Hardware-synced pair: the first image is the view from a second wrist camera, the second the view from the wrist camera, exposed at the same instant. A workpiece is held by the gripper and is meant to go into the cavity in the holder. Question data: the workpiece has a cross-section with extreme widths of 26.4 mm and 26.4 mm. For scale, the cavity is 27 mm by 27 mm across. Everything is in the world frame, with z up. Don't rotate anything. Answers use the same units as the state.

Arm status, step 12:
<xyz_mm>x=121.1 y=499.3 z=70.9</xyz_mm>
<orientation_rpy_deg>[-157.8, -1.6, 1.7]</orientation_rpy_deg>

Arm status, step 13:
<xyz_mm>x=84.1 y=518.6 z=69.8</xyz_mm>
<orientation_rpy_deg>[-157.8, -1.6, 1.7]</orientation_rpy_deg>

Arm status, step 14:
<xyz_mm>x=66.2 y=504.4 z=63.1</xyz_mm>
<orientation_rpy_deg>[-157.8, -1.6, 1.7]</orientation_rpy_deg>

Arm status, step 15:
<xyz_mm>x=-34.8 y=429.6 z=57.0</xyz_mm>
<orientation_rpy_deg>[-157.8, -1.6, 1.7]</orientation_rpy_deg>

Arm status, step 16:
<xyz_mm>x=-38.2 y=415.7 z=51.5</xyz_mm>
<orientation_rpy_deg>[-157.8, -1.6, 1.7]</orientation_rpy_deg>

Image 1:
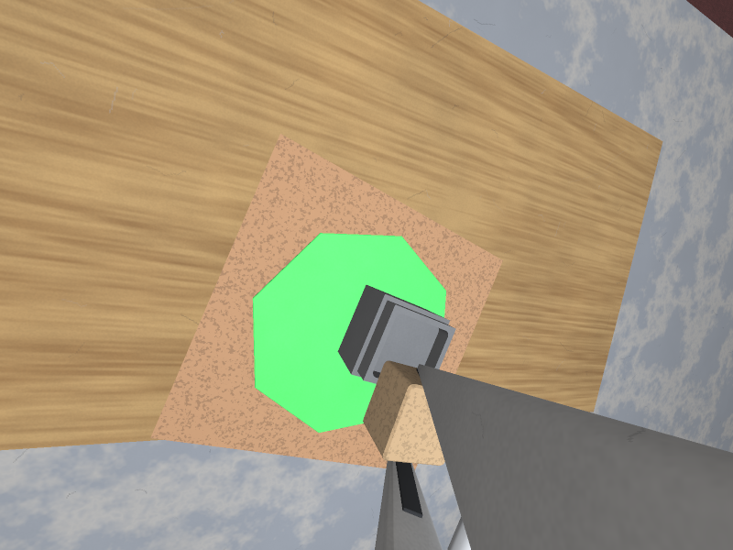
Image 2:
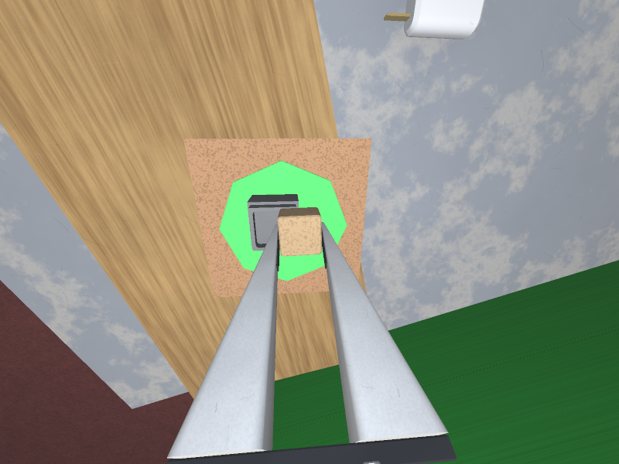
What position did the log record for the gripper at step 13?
x=84.1 y=518.6 z=69.8
